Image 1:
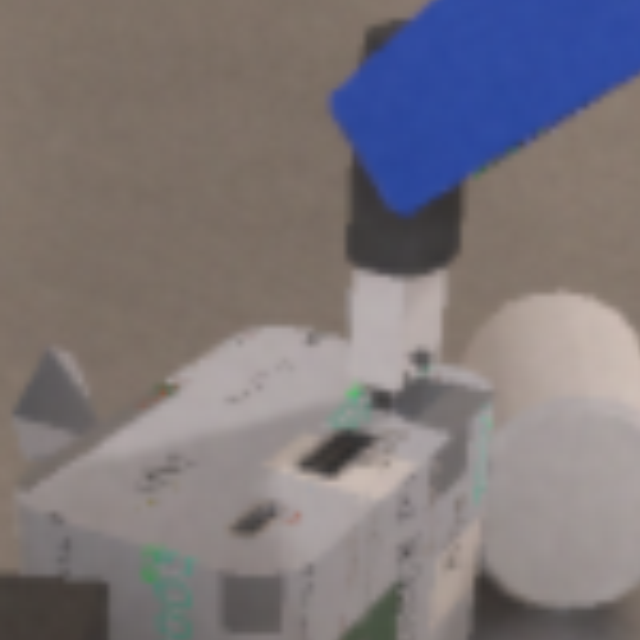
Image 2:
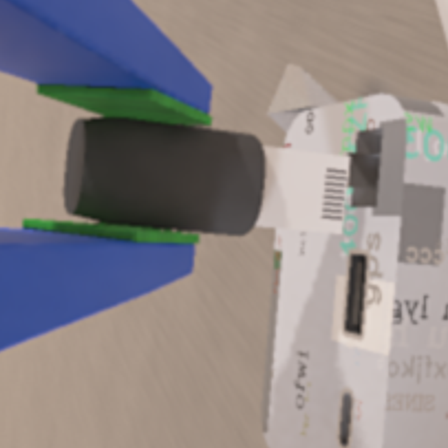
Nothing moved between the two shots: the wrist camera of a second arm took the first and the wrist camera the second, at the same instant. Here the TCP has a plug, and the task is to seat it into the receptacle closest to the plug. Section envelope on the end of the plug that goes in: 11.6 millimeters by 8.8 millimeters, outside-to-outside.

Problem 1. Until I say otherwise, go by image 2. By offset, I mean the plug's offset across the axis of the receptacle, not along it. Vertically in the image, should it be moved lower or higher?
Higher
